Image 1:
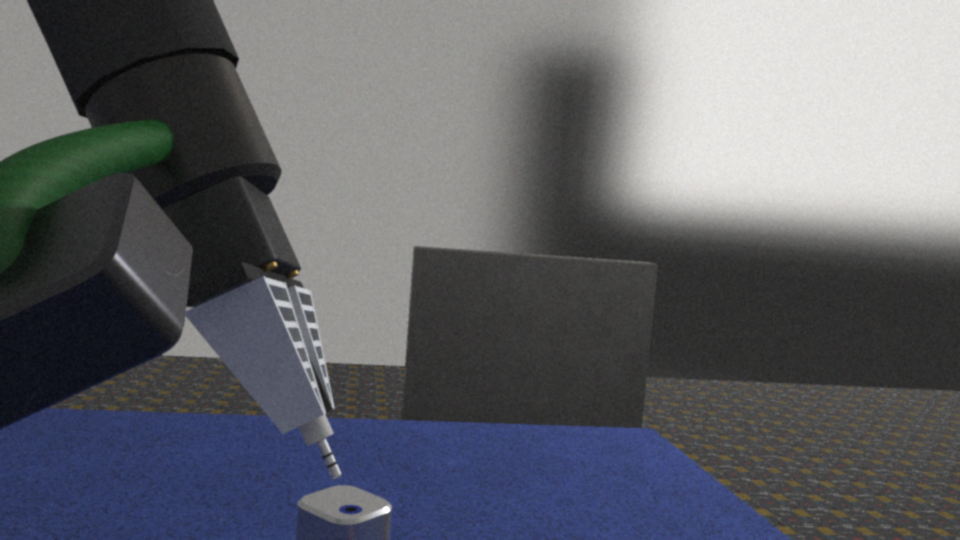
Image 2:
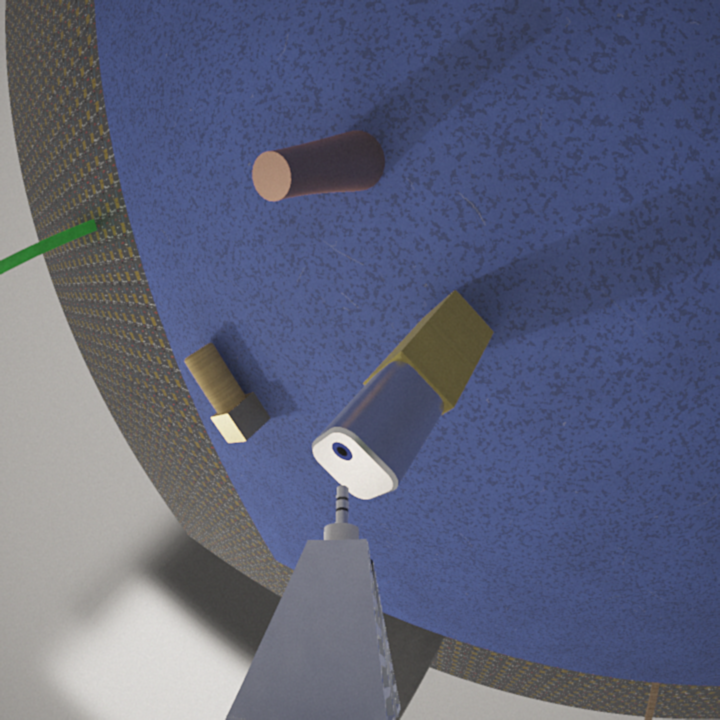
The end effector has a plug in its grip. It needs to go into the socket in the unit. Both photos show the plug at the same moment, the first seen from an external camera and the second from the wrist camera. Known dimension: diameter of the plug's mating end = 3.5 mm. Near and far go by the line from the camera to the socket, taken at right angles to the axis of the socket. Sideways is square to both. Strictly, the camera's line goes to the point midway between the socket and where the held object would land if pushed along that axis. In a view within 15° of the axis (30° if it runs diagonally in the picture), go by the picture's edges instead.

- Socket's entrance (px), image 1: [350, 509]
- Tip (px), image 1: [337, 477]
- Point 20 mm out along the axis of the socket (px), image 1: [354, 451]
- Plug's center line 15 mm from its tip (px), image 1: [319, 436]
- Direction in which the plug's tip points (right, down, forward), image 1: [0.42, 0.90, -0.06]
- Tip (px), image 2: [342, 486]
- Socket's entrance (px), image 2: [342, 451]
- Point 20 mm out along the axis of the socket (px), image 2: [304, 496]
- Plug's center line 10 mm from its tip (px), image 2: [342, 516]
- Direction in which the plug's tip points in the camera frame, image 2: [-0.01, -0.67, 0.74]
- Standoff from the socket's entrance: 9.2 mm
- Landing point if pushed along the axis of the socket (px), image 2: [358, 466]
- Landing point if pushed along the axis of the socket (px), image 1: [335, 503]

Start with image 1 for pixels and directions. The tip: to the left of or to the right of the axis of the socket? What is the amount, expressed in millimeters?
5.2 mm left

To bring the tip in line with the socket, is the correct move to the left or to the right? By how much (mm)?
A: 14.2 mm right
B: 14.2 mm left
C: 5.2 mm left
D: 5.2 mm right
D
